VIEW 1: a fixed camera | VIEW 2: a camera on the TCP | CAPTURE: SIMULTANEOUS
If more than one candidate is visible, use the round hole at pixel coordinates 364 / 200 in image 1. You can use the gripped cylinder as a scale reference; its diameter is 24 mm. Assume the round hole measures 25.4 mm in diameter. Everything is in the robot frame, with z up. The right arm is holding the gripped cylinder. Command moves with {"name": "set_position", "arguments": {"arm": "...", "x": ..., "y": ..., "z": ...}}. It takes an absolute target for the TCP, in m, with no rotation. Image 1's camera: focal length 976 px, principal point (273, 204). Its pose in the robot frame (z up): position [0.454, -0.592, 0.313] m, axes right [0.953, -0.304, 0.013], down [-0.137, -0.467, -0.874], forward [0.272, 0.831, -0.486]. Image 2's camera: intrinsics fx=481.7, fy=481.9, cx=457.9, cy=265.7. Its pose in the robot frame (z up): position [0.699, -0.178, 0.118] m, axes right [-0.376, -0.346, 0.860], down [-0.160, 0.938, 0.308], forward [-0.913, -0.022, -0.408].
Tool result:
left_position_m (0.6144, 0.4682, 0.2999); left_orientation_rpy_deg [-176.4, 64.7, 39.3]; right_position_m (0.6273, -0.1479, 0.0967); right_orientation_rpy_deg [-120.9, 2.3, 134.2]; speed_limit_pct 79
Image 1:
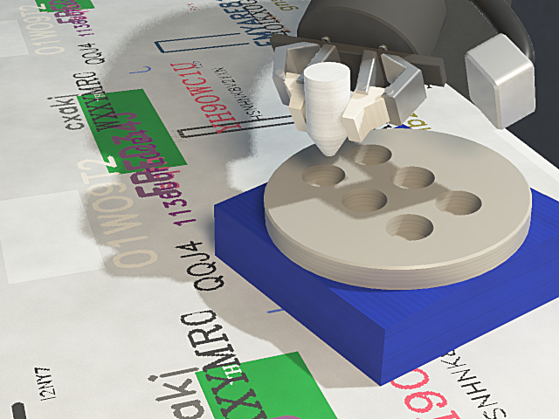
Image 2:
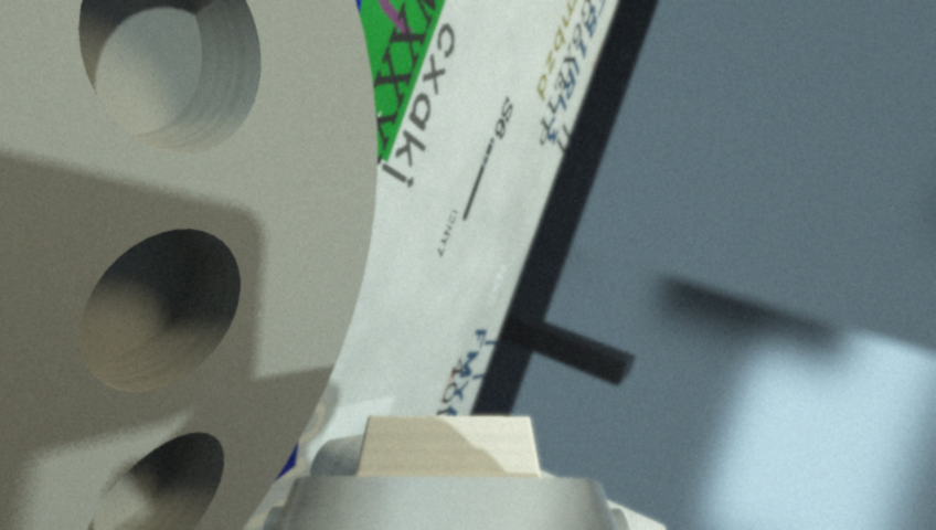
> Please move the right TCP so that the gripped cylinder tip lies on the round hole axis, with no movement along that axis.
{"name": "set_position", "arguments": {"arm": "right", "x": 0.6410, "y": -0.1636, "z": 0.0974}}

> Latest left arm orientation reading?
[-176.4, 64.7, 39.3]
